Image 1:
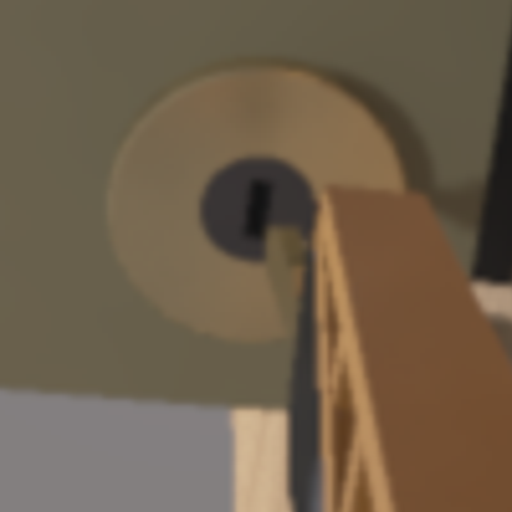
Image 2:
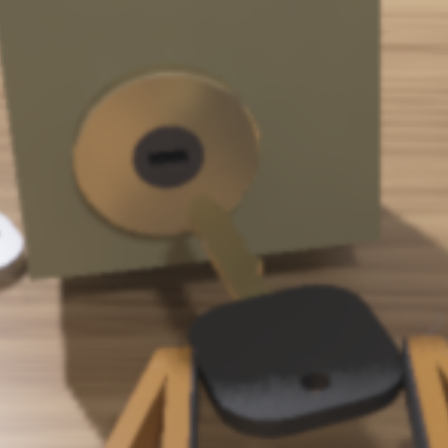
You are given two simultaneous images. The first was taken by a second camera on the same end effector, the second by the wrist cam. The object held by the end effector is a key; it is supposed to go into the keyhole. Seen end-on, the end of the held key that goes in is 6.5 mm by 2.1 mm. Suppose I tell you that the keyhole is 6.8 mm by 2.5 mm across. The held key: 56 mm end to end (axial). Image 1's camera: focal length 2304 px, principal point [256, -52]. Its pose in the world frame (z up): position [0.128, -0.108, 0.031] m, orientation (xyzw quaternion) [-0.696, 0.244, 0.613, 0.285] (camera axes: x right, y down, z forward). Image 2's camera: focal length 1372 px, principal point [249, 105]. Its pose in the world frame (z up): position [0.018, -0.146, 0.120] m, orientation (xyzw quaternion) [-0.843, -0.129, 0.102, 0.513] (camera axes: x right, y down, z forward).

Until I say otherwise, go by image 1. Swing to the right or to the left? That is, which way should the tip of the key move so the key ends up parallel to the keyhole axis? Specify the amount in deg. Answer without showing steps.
right, 4°
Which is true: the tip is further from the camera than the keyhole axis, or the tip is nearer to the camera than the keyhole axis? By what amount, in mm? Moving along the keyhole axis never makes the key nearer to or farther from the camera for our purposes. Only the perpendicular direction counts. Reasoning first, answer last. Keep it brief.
Image 1: tip at [278, 236], keyhole at [258, 209]
Image 2: tip at [200, 200], keyhole at [168, 157]
Let g be the gap along the axis, d the offset away from image 1's camera, and s the offset to the right in image 1
s ≈ 1.7 mm
In image 1 it looks 2.9 mm out along the axis: 0.43 g + 0.9 d - 0.01 s = 2.9
In image 2 it looks 3.8 mm across the axis (right is positive): -0.99 d + 0.13 s = 3.8
Solving: g = 14.4 mm, d = -3.6 mm
Answer: nearer, 3.6 mm
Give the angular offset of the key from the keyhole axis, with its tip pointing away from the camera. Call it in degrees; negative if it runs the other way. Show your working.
Tip at [278, 236]
30 mm back along its center line: [314, 331]
If it were straight, that would be at [299, 388]
The difference has a component of 52.2 px nearer to the camera
At about 10.21 px/mm, that's 52.2 / 10.21 = 5.1 mm
Its tail end leans asin(5.1 / 30) = 10° that way, so its tip points further from the camera
Answer: +10
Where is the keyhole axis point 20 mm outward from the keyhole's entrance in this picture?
[269, 297]
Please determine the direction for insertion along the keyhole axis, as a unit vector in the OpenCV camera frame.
[-0.05, -0.32, 0.95]
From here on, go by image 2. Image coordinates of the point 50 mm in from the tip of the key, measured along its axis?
[313, 387]
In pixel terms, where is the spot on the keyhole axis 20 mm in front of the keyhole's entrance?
[180, 217]
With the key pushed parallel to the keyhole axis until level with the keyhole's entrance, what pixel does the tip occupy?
[191, 158]
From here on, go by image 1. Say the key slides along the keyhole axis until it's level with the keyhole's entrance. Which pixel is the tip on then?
[270, 176]
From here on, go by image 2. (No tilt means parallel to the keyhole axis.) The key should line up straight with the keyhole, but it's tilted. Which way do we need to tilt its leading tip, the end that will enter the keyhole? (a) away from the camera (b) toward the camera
a
